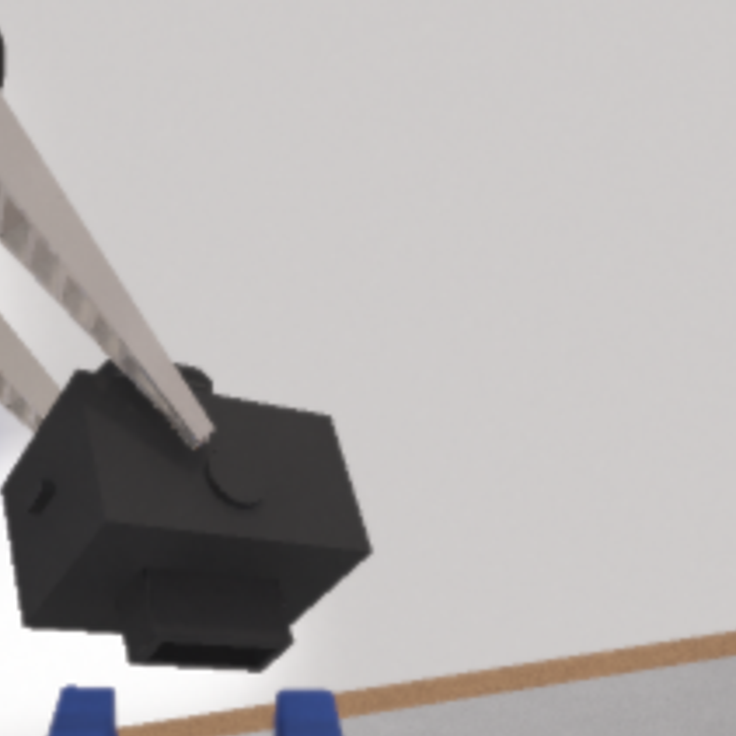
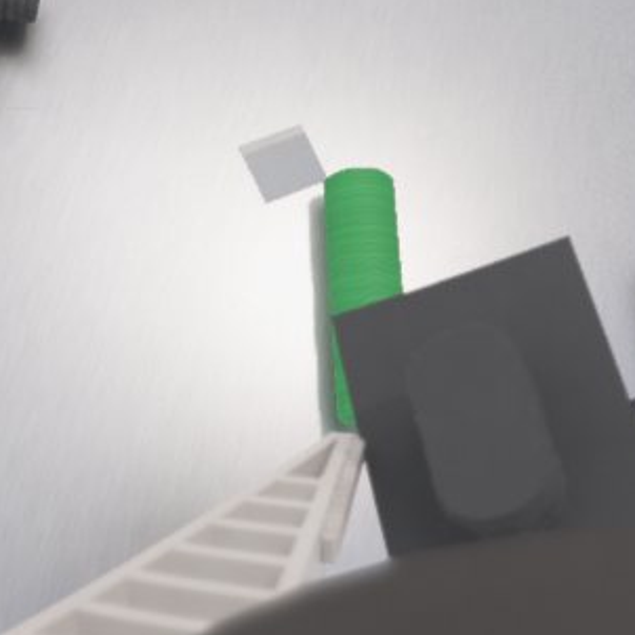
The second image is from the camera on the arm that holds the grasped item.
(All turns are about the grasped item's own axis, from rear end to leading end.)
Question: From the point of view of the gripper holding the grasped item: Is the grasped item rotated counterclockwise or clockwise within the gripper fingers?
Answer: Counterclockwise
